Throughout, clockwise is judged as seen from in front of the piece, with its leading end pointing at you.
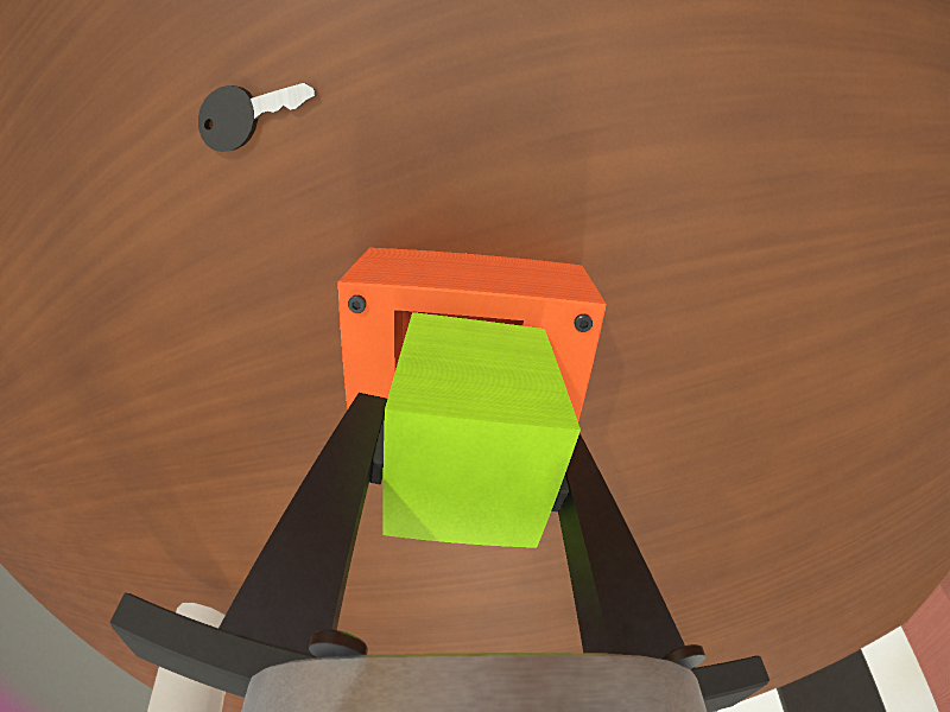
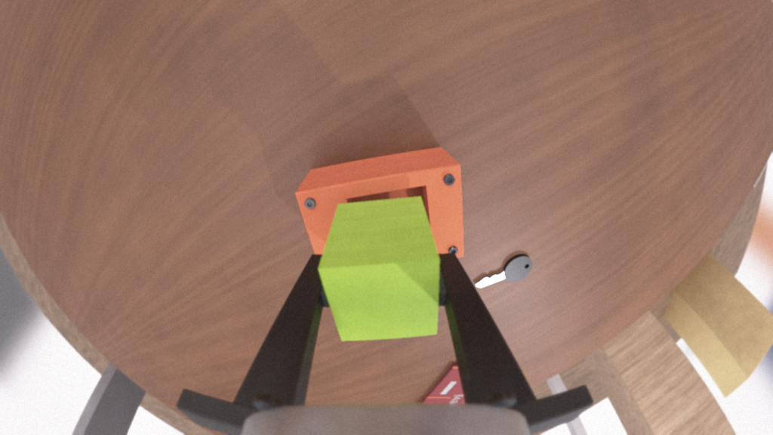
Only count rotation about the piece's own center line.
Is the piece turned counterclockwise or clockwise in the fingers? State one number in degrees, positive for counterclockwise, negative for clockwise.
-5.4
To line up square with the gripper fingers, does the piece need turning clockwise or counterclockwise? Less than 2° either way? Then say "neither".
counterclockwise
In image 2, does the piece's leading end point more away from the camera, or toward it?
away
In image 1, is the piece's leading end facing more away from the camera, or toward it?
away
